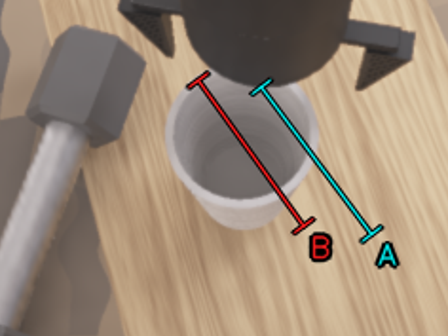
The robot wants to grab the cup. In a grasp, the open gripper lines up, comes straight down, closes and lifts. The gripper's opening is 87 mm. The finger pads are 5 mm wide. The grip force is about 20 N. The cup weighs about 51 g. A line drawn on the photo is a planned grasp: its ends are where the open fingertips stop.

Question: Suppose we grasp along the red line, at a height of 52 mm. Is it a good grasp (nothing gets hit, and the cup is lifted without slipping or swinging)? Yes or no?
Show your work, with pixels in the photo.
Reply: Open fingertips: (198, 80) and (303, 226)
Way in: clear.
The fingers overlap it by 31 mm from their tips.
Width at the pads: 67 mm
Once gripped, the pads press on it head-on.
Weight: about 51 g
Center of mass: (243, 162), 4 mm horizontally from the middle of where it's gripped
The pads can hold that.
Answer: Yes
